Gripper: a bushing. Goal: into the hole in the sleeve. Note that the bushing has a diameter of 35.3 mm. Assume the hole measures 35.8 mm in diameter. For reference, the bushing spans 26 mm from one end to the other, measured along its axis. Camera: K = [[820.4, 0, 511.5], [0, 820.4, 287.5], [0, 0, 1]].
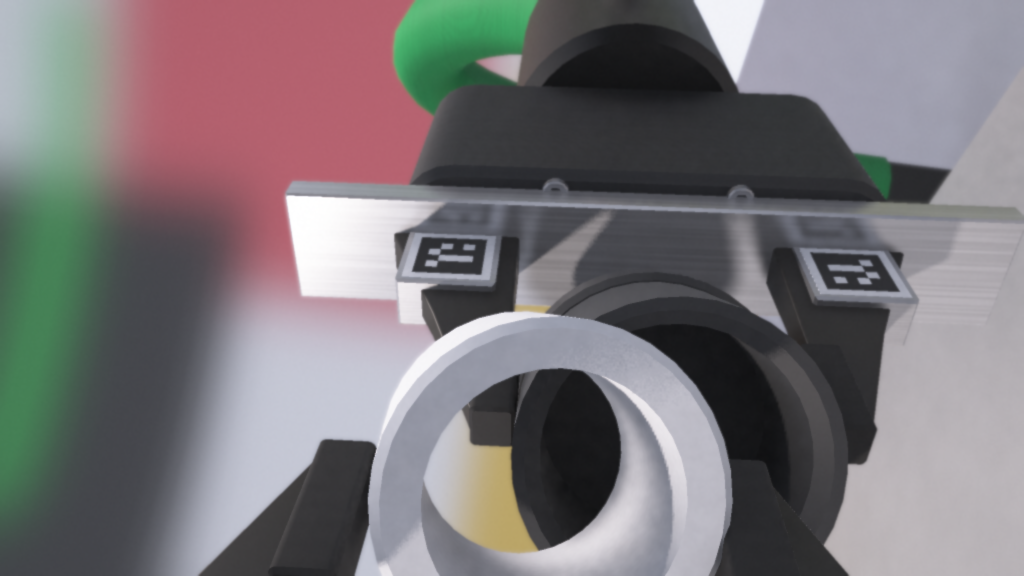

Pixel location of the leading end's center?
(522, 451)
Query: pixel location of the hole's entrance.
(677, 463)
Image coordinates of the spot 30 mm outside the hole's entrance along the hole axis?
(728, 556)
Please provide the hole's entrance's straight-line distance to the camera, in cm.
11.0 cm
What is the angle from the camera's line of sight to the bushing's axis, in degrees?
13
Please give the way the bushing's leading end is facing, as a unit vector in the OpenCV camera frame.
[-0.11, 0.01, 0.99]
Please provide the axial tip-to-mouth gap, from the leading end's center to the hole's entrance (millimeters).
3.3
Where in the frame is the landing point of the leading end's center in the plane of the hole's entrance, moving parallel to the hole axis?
(523, 444)
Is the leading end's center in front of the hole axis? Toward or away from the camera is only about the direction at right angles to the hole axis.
Yes
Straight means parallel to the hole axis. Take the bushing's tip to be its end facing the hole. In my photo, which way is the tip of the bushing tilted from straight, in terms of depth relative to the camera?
Away from the camera
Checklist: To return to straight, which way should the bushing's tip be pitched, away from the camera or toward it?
The tip should be pitched 3° toward the camera.
